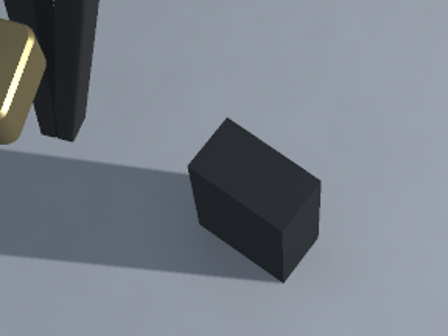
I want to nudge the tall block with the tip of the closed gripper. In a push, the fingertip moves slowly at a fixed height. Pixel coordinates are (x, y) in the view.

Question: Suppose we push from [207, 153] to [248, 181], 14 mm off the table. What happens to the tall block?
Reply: It slides, and turns clockwise by about 15° (seen from above).
